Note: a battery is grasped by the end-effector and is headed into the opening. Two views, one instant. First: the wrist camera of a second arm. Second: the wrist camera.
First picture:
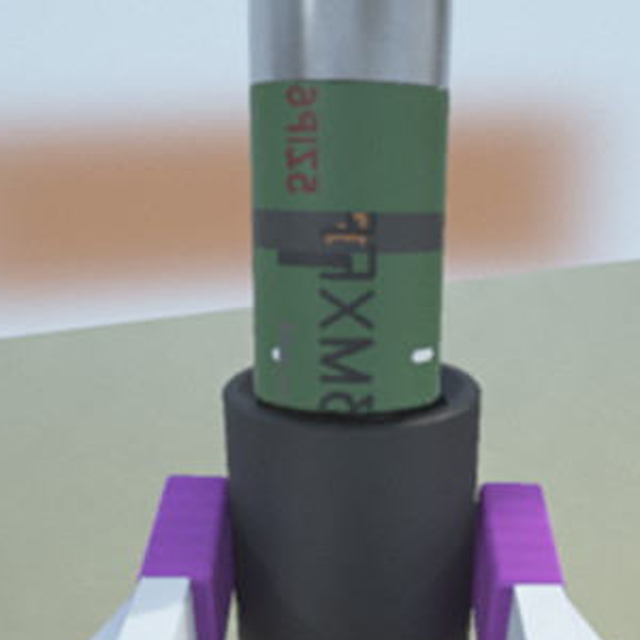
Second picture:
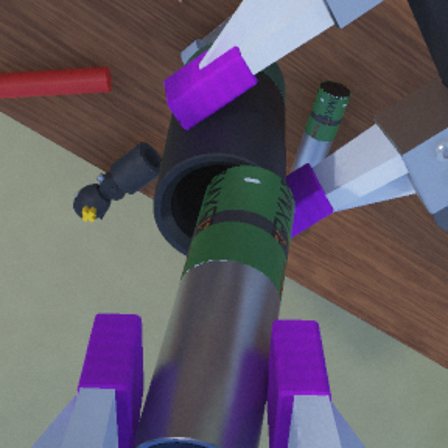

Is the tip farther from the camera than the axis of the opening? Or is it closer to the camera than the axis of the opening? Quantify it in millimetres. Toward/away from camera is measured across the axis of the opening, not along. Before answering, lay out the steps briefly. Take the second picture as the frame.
The second picture: tip at [249, 203], opening at [219, 213]
The first picture: tip at [347, 394], opening at [352, 384]
Let g be the gap along the axis, d the offset away from the second picture's camera, and s the offset to the right in the second picture
s ≈ 6.0 mm
In the second picture it looks -2.6 mm out along the axis: 0.58 g + 0.82 d - 0.03 s = -2.6
In the first picture it looks -1.1 mm out along the axis: 0.96 g + 0.17 d - 0.23 s = -1.1
Solving: g = 0.9 mm, d = -3.6 mm
Final answer: 3.6 mm closer
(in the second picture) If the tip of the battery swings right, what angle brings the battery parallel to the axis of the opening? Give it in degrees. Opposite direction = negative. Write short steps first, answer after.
Tip at [249, 203]
50 mm back along its center line: [207, 396]
If it were straight, that would be at [239, 390]
The difference has a component of 31.2 px left
At about 6.45 px/mm, that's 31.2 / 6.45 = 4.8 mm
Its rear end leans asin(4.8 / 50) = 6° that way, so its tip points right
Final answer: -6
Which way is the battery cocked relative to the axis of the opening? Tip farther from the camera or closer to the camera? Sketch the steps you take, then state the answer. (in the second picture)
If it were straight, the battery would be seen about 34° from end-on
It's seen about 37° from end-on
Its rear end leans 37 - 34 = 3° farther from the camera, so its tip points closer to the camera
Final answer: Closer
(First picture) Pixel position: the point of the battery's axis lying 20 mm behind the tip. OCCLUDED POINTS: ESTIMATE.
[349, 183]
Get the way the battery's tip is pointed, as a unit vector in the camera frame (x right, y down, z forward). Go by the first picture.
[-0.02, 0.95, 0.31]
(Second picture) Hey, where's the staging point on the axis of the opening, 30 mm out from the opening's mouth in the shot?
[208, 312]
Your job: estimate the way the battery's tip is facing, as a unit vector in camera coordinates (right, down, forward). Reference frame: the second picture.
[0.16, -0.73, 0.66]
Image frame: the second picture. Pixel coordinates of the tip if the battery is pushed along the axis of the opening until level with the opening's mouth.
[249, 200]
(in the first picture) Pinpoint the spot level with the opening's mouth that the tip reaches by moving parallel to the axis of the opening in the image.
[347, 404]
